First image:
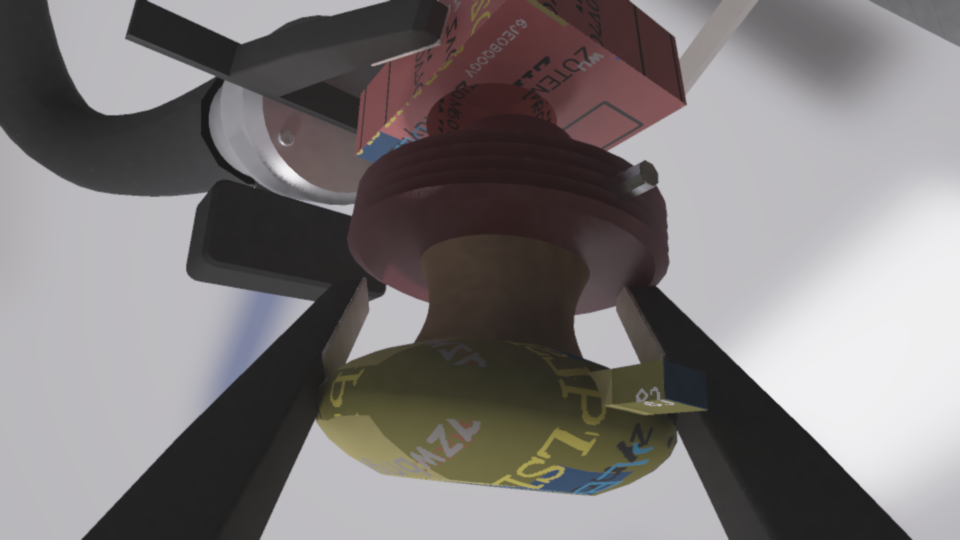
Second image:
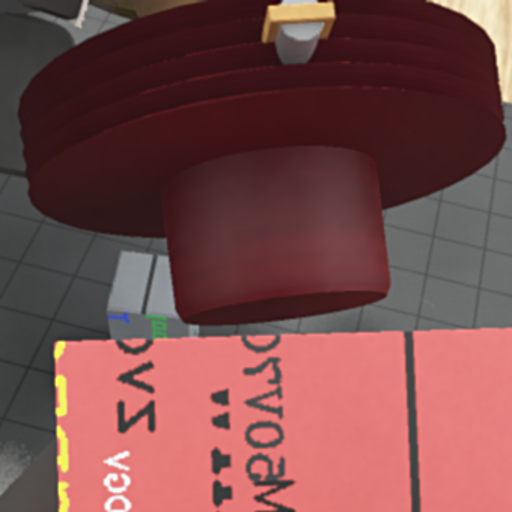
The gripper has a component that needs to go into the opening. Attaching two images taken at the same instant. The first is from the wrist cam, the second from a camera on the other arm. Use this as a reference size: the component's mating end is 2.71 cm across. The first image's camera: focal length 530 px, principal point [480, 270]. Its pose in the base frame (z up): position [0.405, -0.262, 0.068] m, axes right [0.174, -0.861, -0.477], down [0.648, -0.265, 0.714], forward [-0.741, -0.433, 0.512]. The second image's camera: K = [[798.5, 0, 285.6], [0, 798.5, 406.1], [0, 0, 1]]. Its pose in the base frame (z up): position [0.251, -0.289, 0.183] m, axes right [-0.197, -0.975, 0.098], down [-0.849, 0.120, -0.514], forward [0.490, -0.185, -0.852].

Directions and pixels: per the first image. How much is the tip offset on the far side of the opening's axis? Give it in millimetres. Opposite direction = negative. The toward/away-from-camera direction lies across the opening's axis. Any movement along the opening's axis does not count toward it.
-0.2
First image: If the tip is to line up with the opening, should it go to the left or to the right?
left
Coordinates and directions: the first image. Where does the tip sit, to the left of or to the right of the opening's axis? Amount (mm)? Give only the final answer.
right, 4.5 mm
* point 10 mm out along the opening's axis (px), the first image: [491, 169]
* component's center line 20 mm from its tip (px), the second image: [264, 151]
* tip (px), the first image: [513, 155]
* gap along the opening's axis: 7.0 mm
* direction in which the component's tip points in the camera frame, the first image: [0.09, -0.92, 0.39]
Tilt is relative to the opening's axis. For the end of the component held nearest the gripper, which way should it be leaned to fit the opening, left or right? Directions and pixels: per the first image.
right
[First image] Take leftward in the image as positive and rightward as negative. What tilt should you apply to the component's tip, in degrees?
5°
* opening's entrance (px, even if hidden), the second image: [260, 364]
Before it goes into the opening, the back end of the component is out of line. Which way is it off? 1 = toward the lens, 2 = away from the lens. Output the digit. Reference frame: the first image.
1
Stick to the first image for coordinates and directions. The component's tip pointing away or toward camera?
away
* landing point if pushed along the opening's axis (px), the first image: [513, 126]
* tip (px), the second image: [284, 309]
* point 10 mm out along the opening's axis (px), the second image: [257, 282]
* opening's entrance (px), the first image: [491, 127]
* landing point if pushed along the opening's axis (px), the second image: [286, 365]
